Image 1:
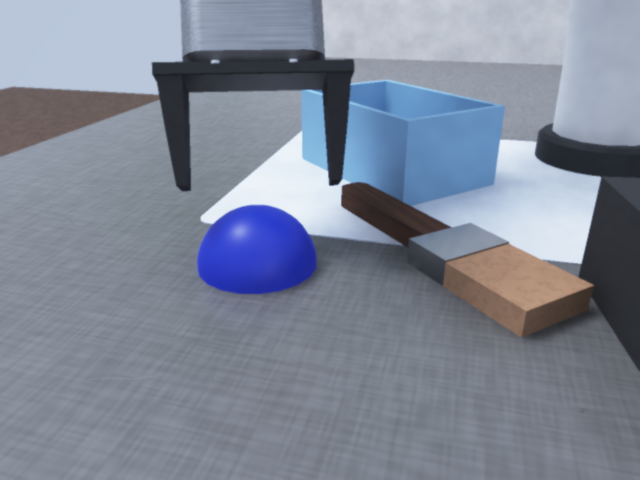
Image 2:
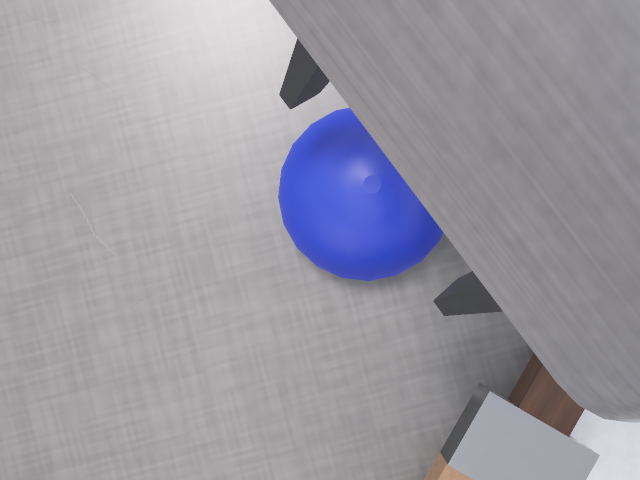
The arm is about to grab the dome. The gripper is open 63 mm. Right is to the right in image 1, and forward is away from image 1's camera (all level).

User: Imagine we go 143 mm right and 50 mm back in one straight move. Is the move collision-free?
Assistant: No.
